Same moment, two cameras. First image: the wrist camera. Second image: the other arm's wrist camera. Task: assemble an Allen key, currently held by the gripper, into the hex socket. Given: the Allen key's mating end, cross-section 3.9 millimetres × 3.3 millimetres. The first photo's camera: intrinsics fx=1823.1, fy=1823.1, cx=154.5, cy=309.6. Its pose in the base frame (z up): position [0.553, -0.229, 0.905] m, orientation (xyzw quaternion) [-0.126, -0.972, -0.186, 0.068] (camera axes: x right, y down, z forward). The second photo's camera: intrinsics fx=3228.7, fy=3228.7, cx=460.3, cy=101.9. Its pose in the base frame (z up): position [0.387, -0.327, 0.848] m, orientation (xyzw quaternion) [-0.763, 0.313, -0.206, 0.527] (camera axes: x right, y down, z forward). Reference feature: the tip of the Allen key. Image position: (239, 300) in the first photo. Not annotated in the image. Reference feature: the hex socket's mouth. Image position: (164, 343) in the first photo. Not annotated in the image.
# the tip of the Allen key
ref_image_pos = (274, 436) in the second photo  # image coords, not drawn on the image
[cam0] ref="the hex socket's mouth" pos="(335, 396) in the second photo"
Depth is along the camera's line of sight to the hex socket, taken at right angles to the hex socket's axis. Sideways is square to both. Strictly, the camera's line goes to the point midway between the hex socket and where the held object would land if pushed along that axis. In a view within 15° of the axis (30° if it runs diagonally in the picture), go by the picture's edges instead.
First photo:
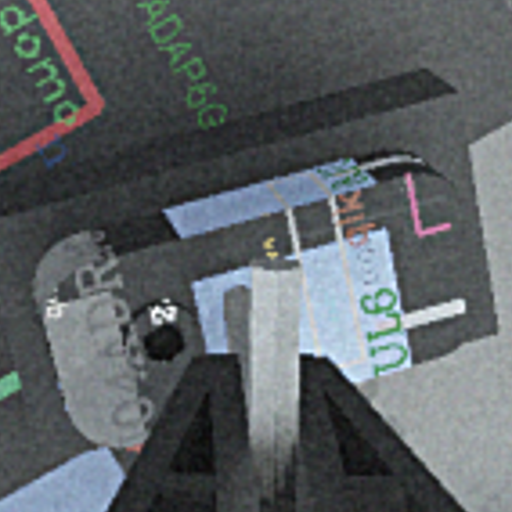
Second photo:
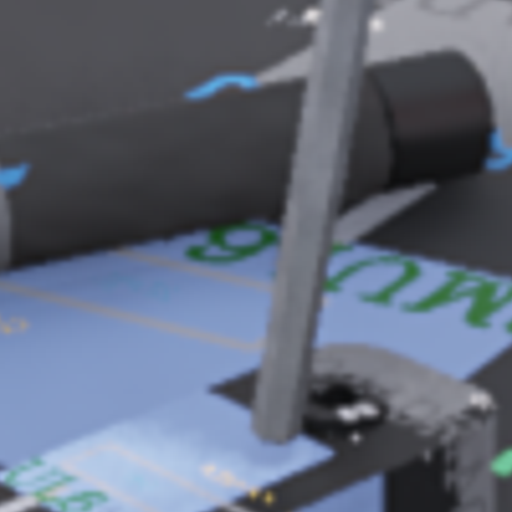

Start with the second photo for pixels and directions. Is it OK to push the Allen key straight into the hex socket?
No. Tilt the Allen key's back end 10.9 deg to the left and 2.0 deg nearer to the camera, pivoting on its tip. Turn it 13.1 deg anticlockwise, as seen from its back end. Shift the Allen key 0.49 cm to the right and 0.73 cm further from the camera. Then push it straight in.
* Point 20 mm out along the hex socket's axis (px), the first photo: (204, 422)
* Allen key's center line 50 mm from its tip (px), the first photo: (266, 494)
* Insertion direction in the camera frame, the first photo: [-0.18, -0.34, 0.92]
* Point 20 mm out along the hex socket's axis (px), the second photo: (328, 159)
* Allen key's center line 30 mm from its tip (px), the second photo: (337, 66)
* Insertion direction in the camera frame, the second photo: [0.02, 0.93, 0.36]
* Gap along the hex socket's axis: 0.05 cm
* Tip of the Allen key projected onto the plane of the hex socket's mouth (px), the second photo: (274, 441)
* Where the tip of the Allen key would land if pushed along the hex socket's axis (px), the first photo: (238, 299)
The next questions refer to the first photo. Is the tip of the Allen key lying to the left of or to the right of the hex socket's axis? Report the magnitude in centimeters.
Right, 0.88 cm
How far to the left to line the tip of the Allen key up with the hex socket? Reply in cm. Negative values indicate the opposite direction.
+0.88
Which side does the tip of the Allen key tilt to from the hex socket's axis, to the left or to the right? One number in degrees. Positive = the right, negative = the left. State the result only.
+7.7
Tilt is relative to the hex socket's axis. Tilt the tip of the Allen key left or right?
Left
